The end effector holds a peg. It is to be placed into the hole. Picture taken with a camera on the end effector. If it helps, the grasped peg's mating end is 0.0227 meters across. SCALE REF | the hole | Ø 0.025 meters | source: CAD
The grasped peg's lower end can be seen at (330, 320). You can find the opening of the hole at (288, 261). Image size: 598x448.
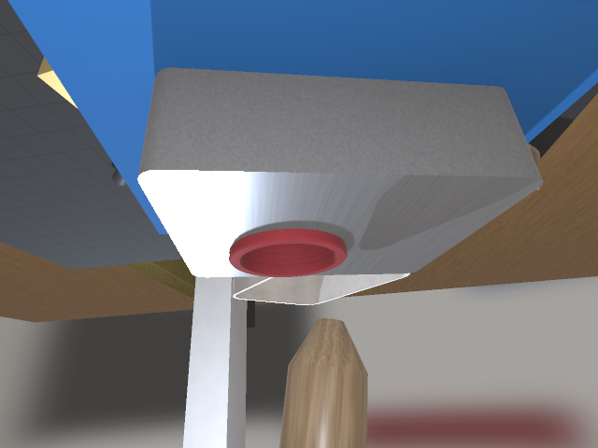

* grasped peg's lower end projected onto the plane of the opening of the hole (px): (327, 281)
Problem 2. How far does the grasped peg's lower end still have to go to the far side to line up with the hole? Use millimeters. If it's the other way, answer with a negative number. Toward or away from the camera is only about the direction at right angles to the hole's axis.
-23
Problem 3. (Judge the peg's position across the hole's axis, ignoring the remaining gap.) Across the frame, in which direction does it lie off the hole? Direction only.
right
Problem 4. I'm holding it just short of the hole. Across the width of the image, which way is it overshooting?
To the right.
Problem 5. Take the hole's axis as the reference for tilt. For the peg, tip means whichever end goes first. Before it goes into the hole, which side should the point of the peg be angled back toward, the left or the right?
It should be angled back toward the left.
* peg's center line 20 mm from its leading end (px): (325, 394)
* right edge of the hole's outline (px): (337, 258)
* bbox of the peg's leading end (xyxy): [317, 318, 343, 323]
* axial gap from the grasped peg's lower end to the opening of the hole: 12 mm
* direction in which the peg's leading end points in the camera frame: [0.10, -0.90, 0.42]
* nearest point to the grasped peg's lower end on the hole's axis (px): (290, 309)
